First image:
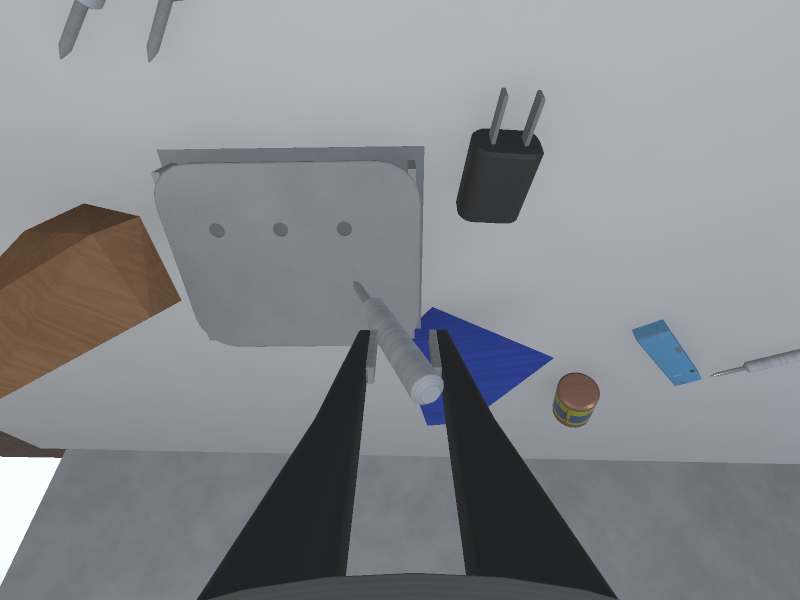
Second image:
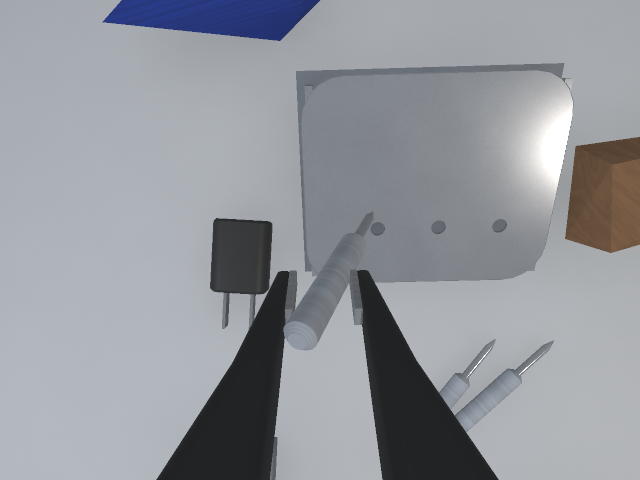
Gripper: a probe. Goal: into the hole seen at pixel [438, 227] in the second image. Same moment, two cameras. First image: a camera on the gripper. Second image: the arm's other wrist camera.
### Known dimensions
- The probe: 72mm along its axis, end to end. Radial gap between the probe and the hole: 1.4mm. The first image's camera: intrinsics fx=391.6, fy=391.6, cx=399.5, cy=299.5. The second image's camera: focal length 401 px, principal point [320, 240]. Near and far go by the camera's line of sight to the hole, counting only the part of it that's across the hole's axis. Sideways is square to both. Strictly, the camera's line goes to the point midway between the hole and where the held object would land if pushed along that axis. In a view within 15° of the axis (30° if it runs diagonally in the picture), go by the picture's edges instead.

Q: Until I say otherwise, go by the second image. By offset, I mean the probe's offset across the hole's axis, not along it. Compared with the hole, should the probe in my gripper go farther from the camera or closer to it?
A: It should go farther from the camera.
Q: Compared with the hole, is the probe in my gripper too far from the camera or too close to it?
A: It's too close to the camera.
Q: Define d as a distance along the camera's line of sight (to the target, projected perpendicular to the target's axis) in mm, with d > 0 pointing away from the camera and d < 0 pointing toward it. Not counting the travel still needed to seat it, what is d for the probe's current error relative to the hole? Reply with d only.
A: -28
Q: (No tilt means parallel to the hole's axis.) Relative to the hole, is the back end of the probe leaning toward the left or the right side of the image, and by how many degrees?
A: Toward the left side, 21 degrees
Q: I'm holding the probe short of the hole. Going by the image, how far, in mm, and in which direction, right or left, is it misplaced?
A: 19 mm, left
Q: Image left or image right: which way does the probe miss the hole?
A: Image left
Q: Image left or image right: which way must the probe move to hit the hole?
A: Image right
